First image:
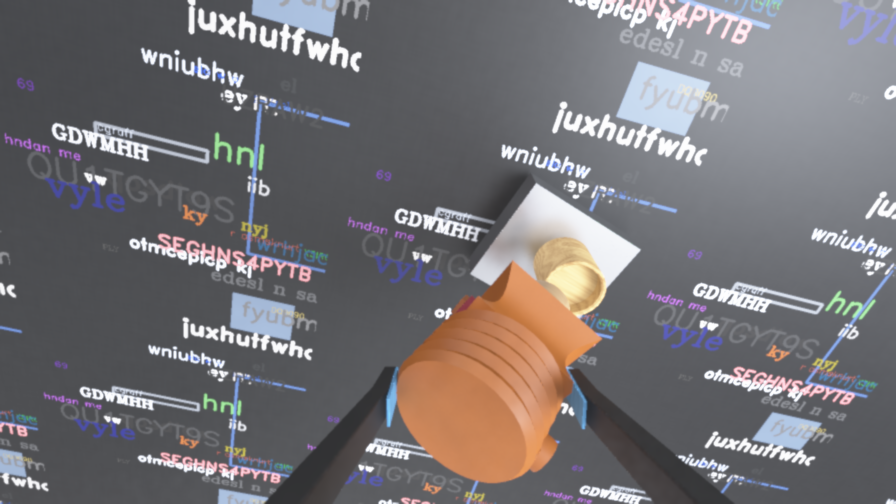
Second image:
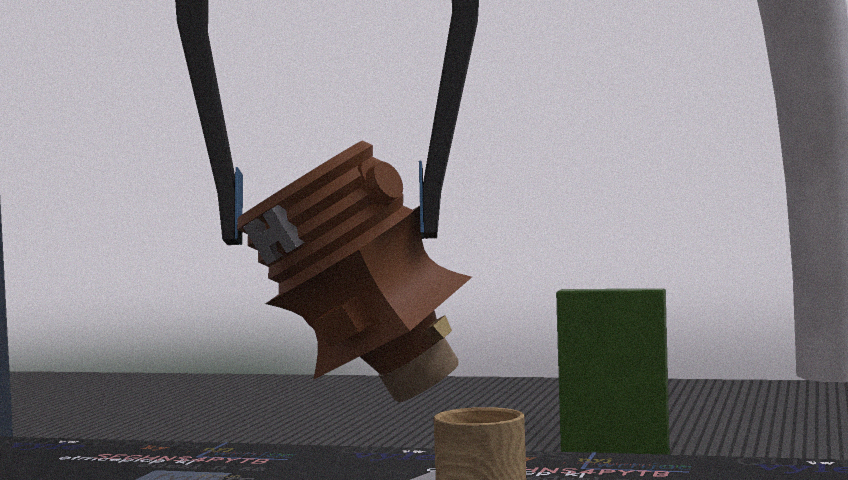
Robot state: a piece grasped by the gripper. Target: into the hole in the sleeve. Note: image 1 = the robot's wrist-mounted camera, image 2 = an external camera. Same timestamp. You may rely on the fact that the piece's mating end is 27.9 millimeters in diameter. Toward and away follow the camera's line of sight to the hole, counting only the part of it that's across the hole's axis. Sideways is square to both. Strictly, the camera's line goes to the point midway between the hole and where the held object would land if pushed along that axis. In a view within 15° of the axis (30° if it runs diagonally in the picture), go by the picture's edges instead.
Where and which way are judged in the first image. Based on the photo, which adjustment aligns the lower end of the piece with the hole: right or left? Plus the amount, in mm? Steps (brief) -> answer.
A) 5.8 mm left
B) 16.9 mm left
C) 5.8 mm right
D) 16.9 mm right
Tip at (543, 303), hole at (574, 290)
Gap along the axis ≈ 12.9 mm
Pushed straight in, it lands at (539, 290)
Its miss has a component of 32.7 px left
Scale that way ≈ 1.94 px/mm
Offset = 32.7 / 1.94 = 16.9 mm
Answer: D

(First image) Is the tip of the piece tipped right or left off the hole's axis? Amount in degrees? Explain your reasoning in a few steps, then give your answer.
Tip at (543, 303)
50 mm back along its center line: (501, 362)
If it were straight, that would be at (564, 369)
The difference has a component of 57.1 px left
At about 2.43 px/mm, that's 57.1 / 2.43 = 23.5 mm
Its tail end leans asin(23.5 / 50) = 28° that way, so its tip points right
Answer: right, 28°
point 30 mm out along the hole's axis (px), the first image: (588, 322)
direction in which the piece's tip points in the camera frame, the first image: [0.51, -0.41, 0.76]
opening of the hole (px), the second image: (478, 415)
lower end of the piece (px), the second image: (427, 382)
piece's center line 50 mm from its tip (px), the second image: (355, 267)
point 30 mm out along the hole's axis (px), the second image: (476, 334)
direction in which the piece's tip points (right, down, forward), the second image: [0.53, 0.85, 0.07]
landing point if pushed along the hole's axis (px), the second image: (429, 417)
